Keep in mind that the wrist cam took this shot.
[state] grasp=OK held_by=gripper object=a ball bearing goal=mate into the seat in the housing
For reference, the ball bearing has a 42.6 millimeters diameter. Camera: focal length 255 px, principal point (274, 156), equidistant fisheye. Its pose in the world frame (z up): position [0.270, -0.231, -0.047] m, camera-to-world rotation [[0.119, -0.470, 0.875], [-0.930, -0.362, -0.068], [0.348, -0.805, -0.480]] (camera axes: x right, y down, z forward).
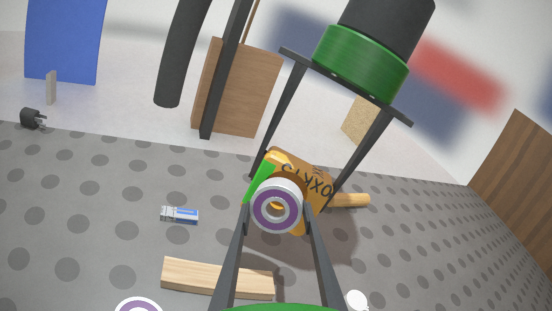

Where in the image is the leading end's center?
(278, 200)
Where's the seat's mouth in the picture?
(284, 192)
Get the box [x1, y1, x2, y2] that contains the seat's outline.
[261, 171, 307, 211]
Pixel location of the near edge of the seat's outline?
(289, 171)
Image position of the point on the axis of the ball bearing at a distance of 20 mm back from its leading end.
(275, 210)
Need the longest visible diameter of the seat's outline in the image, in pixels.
46 px
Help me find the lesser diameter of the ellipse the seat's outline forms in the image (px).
41 px
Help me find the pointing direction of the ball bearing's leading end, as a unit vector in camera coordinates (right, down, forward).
[0.15, -0.21, 0.97]
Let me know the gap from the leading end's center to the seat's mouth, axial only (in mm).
16.9 mm
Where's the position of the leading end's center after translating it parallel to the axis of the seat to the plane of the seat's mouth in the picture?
(281, 191)
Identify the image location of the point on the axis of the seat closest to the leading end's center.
(282, 201)
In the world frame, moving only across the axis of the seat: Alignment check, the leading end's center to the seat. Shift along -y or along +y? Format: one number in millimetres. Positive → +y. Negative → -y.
-3.1
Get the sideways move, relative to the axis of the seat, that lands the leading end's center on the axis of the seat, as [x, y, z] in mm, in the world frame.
[-0.1, -3.1, 1.0]
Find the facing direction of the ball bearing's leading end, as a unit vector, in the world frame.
[0.96, -0.13, -0.24]
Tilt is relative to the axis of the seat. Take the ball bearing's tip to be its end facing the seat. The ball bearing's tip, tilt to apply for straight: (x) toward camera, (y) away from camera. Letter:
x
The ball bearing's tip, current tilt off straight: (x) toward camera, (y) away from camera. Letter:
y
